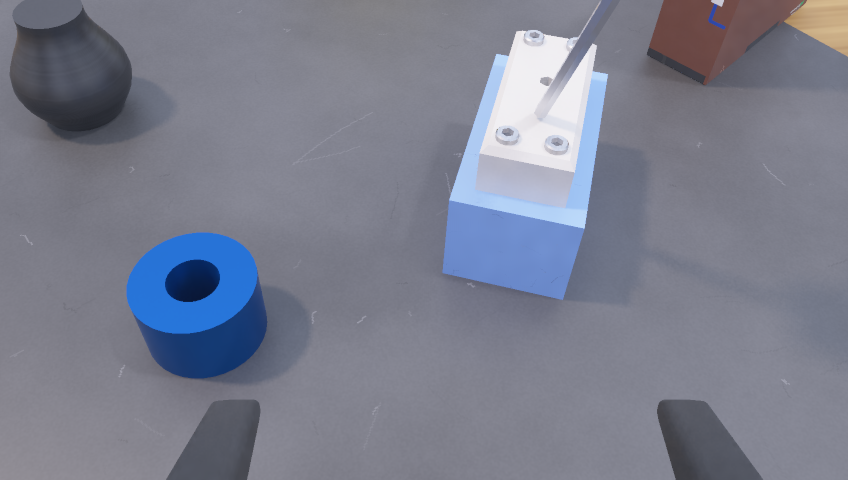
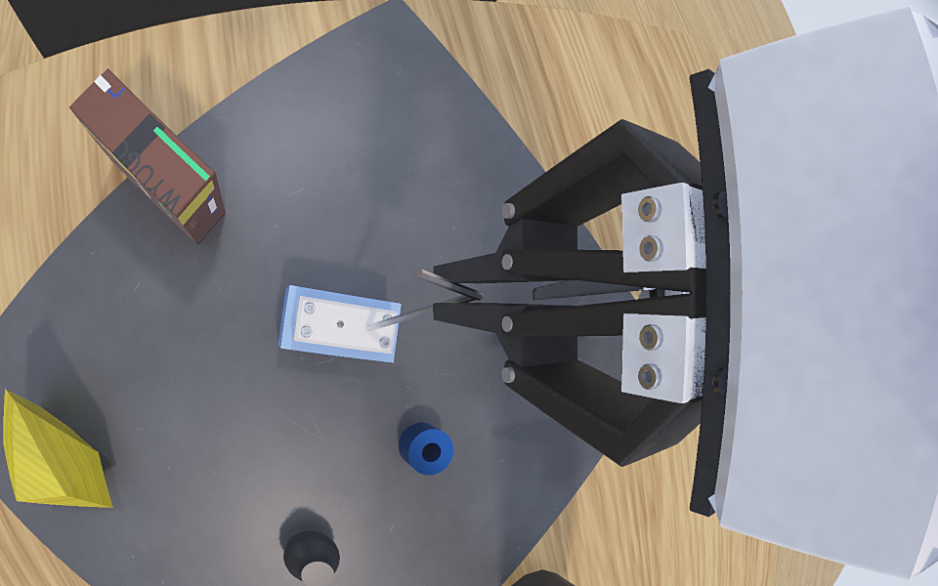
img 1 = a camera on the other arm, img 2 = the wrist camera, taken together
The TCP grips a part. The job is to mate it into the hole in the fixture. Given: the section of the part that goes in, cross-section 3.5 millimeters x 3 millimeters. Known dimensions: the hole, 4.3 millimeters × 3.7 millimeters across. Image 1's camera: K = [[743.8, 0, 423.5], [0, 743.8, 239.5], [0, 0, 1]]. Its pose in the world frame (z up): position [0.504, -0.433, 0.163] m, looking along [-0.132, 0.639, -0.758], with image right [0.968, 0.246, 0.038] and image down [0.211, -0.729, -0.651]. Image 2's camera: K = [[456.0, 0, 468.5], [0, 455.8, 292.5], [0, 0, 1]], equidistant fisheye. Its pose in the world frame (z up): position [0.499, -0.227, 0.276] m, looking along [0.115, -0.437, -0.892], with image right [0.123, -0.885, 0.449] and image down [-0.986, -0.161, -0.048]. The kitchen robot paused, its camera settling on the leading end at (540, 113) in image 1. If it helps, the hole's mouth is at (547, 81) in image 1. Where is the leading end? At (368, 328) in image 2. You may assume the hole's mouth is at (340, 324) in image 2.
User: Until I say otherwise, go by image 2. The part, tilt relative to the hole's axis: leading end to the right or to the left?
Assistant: Left
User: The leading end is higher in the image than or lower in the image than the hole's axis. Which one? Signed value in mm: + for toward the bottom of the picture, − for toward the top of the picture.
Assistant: +1.9
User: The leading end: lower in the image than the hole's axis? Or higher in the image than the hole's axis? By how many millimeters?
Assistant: Lower, 1.9 mm
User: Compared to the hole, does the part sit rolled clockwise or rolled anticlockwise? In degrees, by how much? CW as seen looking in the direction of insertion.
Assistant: Hard to tell from this view: probably between 28° clockwise and 1° anticlockwise. A closer look or another angle would help.
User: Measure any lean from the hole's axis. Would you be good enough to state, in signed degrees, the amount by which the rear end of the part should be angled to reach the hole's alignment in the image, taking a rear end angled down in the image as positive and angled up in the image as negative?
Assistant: +10°
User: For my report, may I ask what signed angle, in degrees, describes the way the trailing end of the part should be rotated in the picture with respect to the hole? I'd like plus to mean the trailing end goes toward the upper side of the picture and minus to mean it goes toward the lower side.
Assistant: -10°
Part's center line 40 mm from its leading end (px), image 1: (605, 8)
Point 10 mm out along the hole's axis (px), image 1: (553, 49)
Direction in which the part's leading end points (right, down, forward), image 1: [-0.18, 0.37, 0.91]
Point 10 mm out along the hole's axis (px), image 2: (344, 324)
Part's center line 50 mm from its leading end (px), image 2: (428, 309)
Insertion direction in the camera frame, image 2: [-0.45, 0.05, 0.89]
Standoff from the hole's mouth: 1.3 mm
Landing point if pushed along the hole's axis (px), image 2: (368, 327)
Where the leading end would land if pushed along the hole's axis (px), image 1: (539, 117)
